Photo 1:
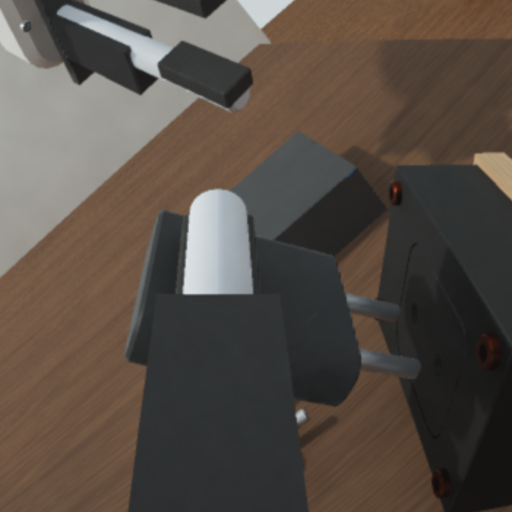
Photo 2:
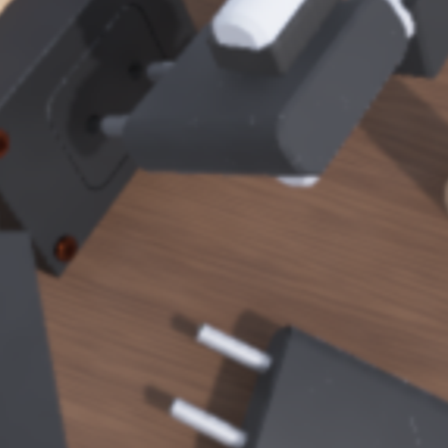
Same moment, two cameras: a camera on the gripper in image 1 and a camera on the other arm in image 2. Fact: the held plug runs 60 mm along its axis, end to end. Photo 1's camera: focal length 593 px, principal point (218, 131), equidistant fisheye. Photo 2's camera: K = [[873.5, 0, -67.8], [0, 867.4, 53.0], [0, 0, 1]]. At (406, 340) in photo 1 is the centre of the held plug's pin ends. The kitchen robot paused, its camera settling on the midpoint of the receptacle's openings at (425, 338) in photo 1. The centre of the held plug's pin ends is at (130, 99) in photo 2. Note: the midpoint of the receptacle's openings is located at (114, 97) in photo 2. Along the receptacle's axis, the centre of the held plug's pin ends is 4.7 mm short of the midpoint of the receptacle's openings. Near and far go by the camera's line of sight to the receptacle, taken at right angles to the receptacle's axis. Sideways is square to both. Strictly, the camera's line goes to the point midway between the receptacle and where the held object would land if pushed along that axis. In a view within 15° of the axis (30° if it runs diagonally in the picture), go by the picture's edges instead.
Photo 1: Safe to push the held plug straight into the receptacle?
No. Tilt the held plug's rear end 13 deg toward the bottom of the picture and 11 deg further from the camera, pivoting on its leading end. Roll it 3 deg anticlockwise, as seen from its rear end. Then guide it straight in.
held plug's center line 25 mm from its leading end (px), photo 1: (304, 318)
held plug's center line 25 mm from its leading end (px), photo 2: (206, 93)
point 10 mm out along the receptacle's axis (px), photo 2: (148, 103)
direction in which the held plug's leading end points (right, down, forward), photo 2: [-0.45, 0.10, 0.89]
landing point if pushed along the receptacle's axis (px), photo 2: (115, 96)
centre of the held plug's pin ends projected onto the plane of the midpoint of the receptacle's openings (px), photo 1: (425, 338)
